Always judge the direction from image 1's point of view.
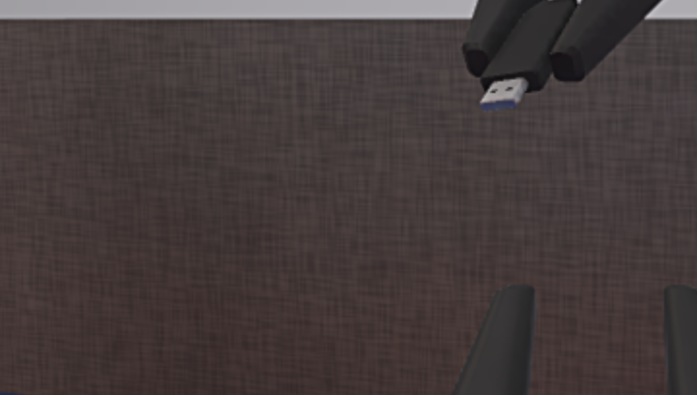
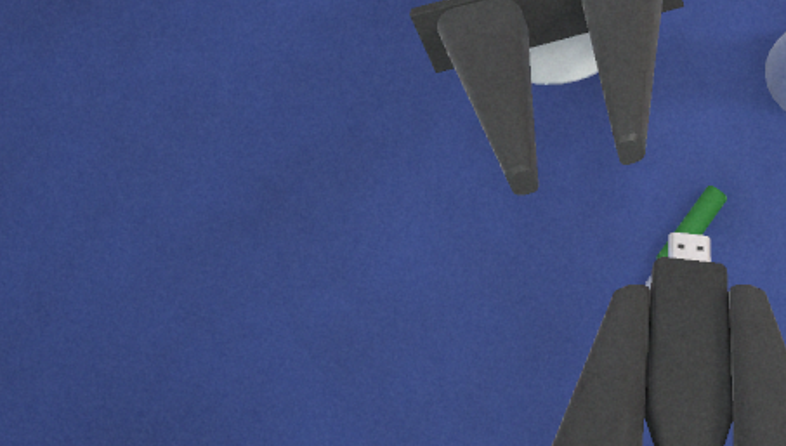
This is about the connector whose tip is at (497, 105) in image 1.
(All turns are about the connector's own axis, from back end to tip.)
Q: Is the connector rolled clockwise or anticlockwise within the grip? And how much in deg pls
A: anticlockwise, 11.8°
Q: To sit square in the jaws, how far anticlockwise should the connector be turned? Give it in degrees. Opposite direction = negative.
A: -11.8
